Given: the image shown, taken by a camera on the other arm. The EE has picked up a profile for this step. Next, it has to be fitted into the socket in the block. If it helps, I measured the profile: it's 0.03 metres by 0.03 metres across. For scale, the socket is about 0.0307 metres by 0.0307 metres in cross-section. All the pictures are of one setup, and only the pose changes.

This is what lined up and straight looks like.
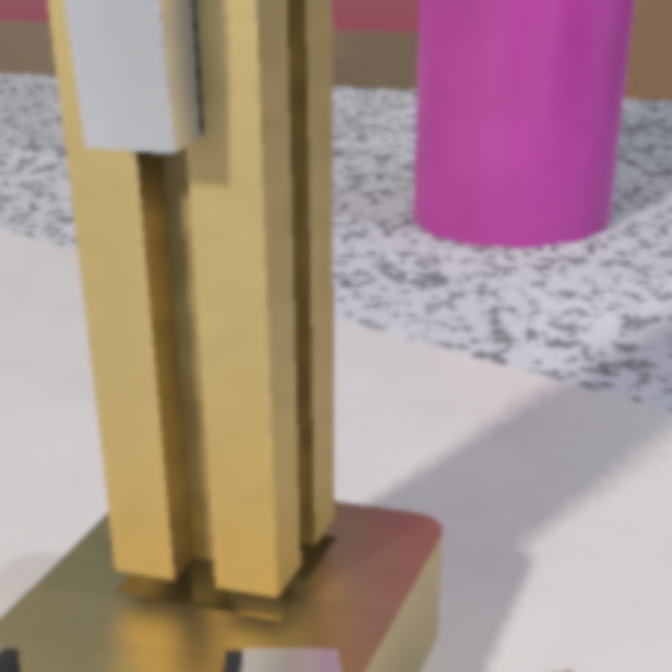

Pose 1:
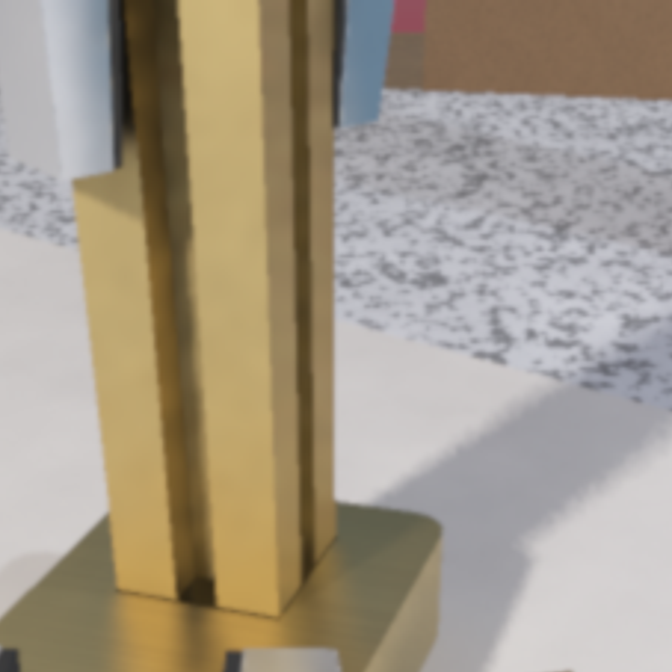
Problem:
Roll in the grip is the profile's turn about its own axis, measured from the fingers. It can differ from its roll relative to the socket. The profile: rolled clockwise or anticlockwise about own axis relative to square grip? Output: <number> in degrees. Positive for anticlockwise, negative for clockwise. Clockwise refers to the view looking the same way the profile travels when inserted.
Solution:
28
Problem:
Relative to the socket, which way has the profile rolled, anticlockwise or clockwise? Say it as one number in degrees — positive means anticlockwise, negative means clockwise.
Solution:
0
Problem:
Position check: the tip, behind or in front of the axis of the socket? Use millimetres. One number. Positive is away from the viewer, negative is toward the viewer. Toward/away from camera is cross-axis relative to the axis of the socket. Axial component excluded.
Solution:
0.1

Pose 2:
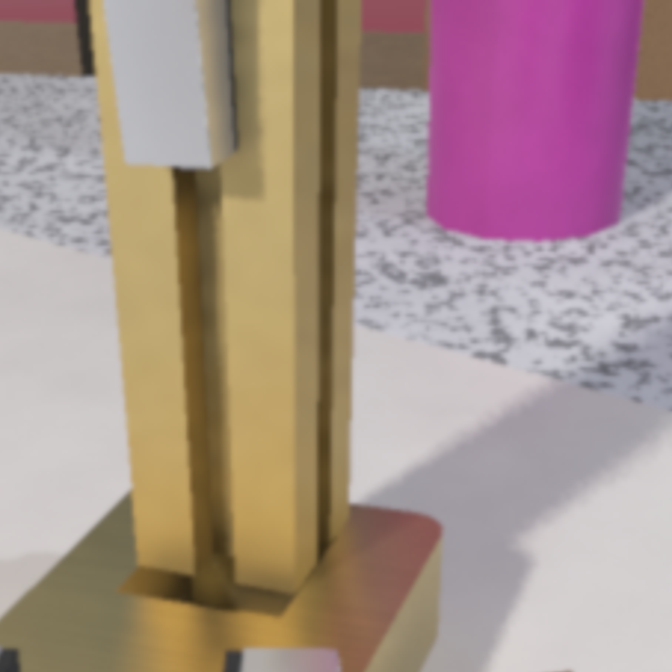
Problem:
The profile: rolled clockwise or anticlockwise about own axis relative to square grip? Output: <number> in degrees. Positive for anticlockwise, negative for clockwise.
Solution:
0
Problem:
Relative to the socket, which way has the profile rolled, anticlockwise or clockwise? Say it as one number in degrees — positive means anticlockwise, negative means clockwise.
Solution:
0
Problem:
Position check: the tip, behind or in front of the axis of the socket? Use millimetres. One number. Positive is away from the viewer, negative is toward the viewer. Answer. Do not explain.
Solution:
7.6

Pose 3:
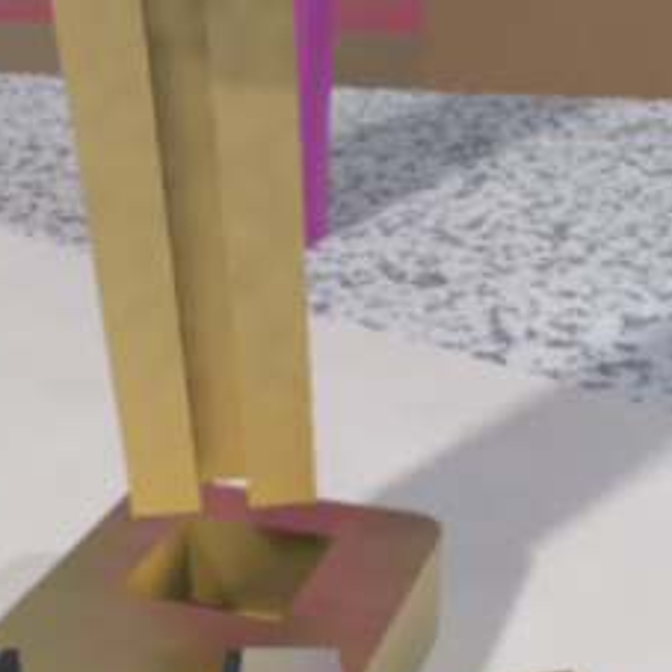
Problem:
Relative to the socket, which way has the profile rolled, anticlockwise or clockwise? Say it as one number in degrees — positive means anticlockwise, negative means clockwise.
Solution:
24
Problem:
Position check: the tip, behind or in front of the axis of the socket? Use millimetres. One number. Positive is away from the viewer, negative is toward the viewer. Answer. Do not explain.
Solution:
0.1

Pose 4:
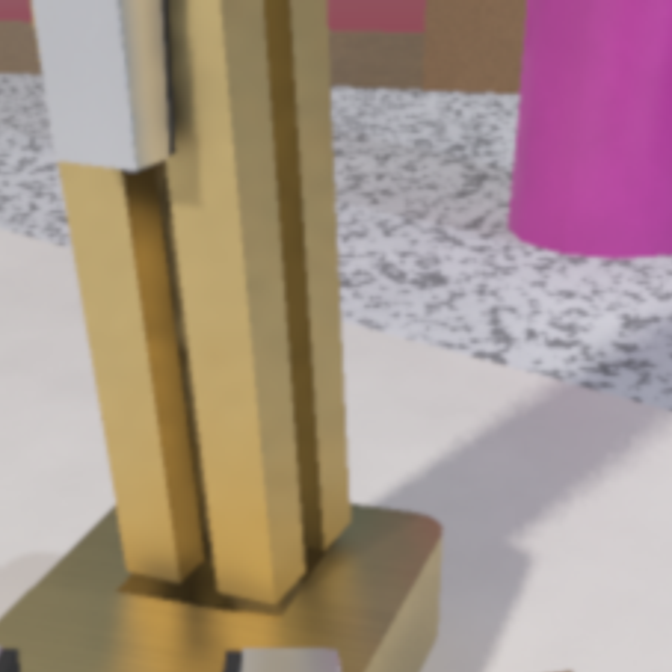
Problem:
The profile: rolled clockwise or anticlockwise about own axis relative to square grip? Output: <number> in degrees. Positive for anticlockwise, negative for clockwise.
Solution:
0
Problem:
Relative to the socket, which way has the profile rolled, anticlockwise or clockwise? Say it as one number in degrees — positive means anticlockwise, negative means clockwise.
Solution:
-7
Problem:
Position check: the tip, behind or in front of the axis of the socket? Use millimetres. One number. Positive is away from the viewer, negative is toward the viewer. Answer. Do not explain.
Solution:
3.4

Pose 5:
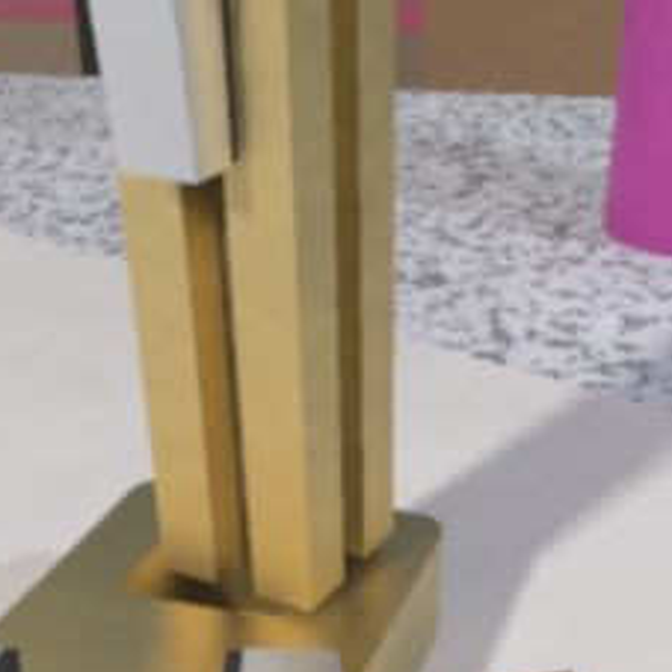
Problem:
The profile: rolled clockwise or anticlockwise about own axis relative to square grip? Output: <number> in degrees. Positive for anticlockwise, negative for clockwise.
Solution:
1
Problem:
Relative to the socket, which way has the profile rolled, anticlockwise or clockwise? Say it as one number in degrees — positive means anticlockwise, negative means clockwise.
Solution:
-11
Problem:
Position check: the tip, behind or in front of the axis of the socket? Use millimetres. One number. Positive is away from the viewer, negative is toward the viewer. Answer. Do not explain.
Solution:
1.2

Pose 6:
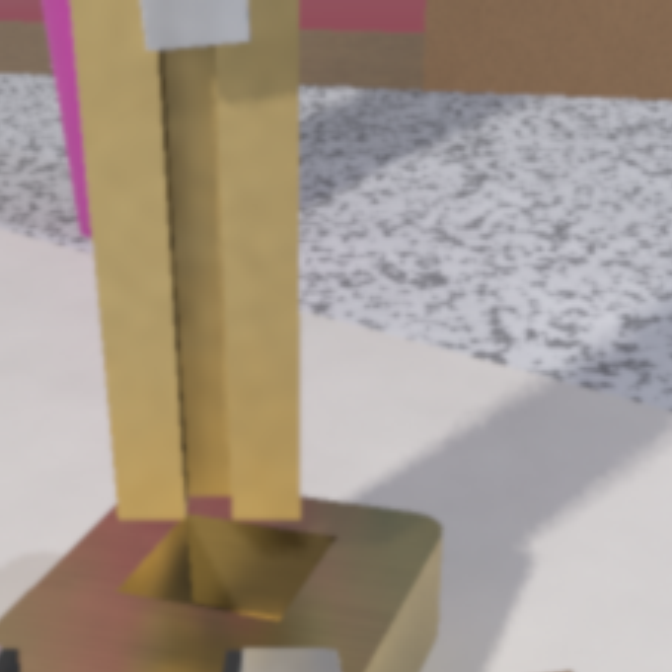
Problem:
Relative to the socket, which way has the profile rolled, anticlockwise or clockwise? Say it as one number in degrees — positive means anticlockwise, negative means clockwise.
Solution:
20
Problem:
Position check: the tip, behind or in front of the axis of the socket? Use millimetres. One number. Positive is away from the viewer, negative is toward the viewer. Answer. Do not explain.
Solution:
1.7

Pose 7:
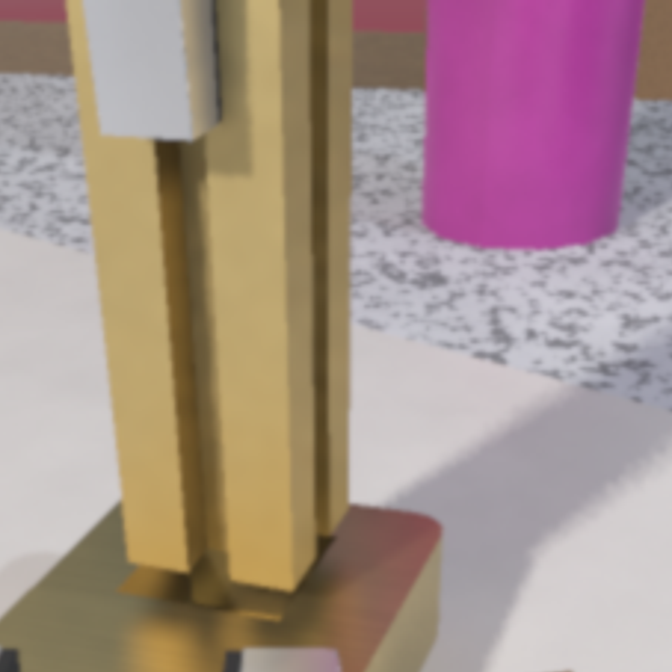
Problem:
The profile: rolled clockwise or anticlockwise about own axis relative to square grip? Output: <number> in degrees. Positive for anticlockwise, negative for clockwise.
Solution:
0
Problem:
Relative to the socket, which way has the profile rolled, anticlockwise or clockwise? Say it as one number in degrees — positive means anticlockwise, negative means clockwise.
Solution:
0
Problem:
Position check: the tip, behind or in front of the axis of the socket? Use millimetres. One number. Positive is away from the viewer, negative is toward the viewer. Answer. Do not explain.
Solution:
-1.1
